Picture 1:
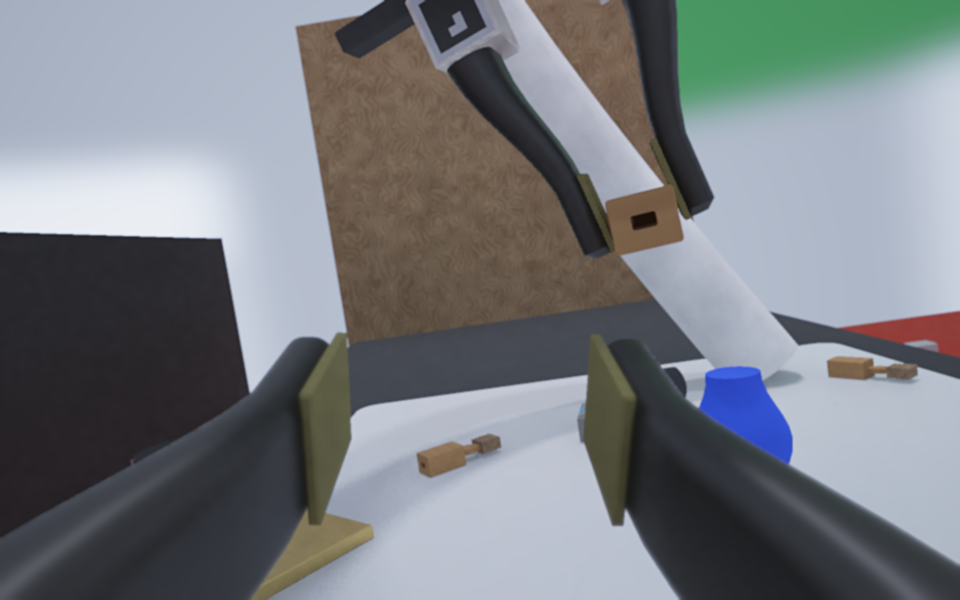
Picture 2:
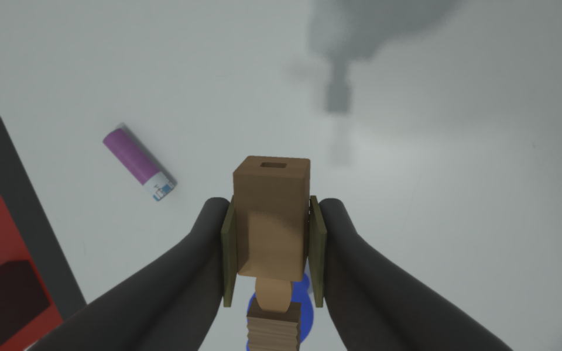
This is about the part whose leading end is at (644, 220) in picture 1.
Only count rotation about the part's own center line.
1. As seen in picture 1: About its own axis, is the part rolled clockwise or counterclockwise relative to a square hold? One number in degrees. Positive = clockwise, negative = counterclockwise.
+11
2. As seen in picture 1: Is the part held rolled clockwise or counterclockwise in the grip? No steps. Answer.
clockwise
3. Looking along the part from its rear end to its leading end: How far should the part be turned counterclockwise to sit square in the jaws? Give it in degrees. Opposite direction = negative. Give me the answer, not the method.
-11
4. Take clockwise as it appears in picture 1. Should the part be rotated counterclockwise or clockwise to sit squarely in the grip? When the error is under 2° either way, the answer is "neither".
counterclockwise
